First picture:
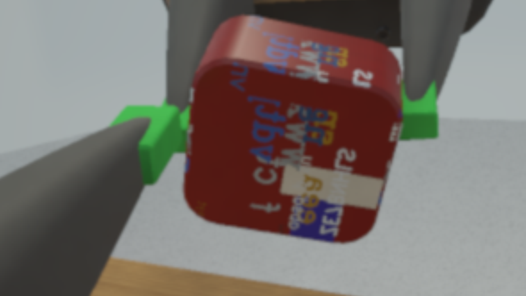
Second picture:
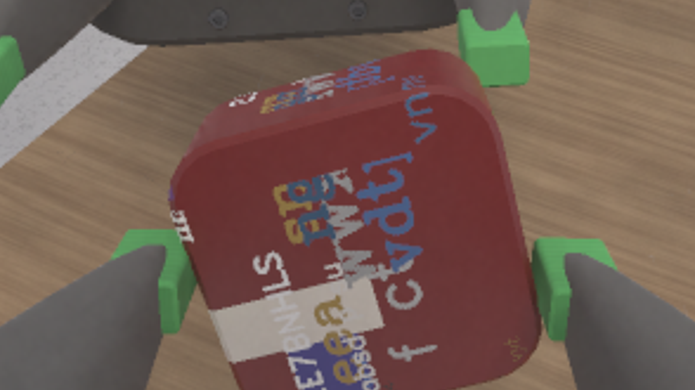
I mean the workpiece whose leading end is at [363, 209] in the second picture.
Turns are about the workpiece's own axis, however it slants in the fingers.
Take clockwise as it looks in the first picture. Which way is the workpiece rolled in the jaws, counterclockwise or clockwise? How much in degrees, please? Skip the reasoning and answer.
16 degrees clockwise

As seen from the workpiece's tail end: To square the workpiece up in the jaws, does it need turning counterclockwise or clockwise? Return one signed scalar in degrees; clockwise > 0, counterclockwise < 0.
16

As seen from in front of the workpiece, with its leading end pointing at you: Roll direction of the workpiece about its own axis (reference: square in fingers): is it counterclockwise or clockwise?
Clockwise
